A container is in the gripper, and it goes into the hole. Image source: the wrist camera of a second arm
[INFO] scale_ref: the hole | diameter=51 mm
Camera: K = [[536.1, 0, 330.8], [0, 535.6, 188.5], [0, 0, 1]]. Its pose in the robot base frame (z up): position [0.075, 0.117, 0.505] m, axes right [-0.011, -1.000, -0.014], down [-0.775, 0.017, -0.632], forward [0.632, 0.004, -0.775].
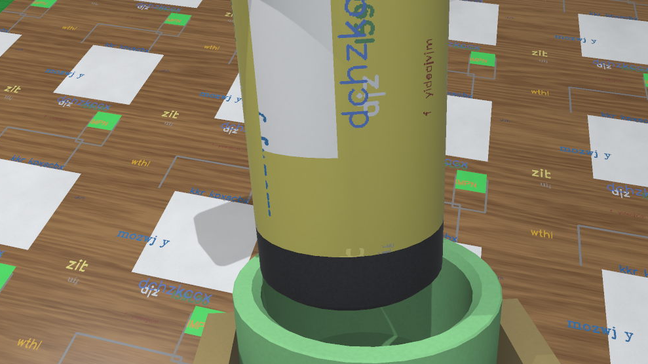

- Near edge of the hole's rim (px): (367, 340)
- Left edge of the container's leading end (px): (270, 266)
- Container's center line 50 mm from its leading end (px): (342, 60)

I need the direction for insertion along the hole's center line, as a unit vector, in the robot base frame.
[-0.52, -0.01, -0.86]
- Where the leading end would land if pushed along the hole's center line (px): (351, 270)

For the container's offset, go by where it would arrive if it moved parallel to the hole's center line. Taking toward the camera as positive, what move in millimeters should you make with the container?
3.5 mm

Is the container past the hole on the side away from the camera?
Yes
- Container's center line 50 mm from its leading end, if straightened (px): (347, 59)
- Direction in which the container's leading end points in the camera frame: [0.05, 0.94, 0.35]

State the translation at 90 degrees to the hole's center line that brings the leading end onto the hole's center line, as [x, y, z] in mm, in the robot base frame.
[-3.1, -3.3, 1.9]
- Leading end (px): (350, 264)

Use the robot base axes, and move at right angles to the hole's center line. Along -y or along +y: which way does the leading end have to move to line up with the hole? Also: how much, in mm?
-y, 3.3 mm
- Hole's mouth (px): (365, 277)
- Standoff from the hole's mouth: 1.6 mm

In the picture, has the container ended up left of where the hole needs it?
Yes

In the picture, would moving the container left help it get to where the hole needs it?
No
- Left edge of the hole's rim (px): (261, 277)
